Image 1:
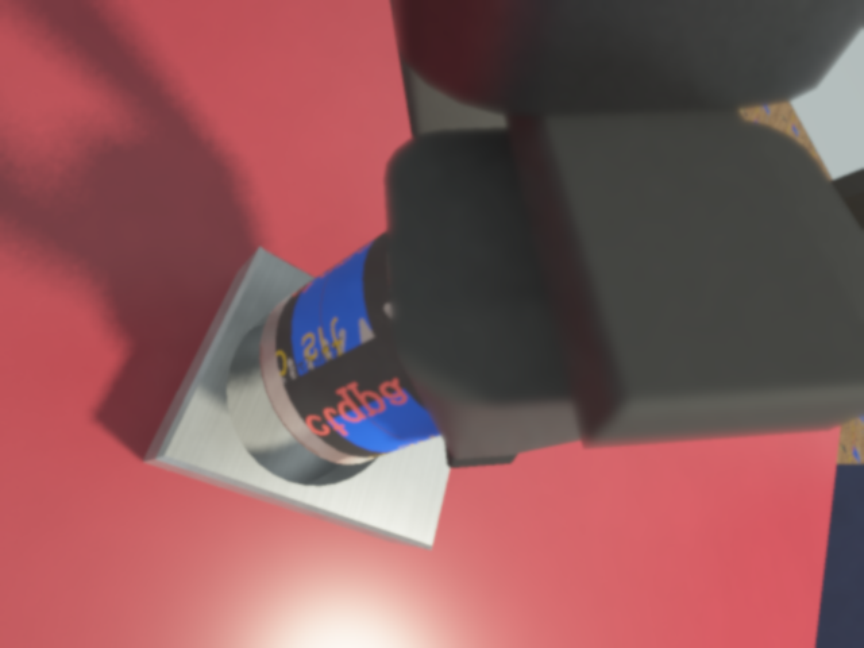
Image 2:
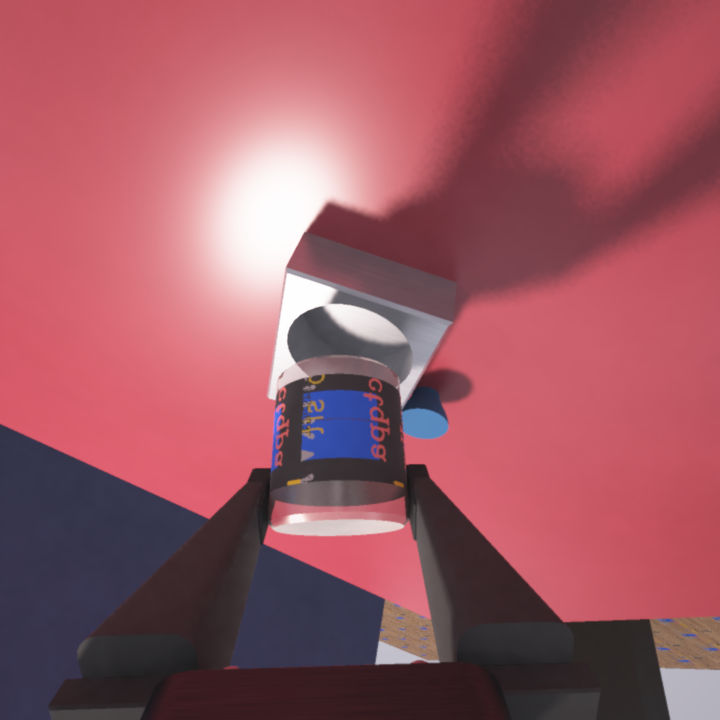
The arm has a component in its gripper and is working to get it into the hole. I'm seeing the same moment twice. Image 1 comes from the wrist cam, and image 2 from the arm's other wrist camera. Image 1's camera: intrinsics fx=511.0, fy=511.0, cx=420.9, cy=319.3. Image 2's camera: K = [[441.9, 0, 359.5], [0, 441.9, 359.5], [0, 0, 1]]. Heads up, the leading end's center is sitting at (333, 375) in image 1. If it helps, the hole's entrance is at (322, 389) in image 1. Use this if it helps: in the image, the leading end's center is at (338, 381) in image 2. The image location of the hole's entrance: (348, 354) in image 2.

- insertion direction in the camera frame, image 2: [0.20, -0.73, 0.65]

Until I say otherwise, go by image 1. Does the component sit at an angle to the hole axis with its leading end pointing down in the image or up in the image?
down
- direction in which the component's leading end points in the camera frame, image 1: [-0.75, 0.38, 0.54]
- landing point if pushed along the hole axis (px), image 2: (349, 345)

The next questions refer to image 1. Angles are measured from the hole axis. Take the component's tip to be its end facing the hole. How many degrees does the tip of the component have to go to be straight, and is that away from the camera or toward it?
19°, away from the camera

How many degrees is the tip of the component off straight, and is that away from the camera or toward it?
19°, toward the camera
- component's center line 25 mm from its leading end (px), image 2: (338, 441)
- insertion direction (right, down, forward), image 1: [-0.56, 0.25, 0.79]
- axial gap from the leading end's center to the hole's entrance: 20.1 mm
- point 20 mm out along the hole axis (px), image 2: (338, 389)

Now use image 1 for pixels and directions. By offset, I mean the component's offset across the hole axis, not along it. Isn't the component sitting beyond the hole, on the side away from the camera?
No

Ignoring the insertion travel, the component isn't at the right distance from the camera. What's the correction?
Move it farther from the camera.
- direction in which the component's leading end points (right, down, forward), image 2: [-0.03, -0.89, 0.46]
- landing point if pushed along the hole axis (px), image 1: (305, 385)
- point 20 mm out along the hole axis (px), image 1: (351, 379)

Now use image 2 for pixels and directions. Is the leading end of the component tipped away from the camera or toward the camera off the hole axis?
toward
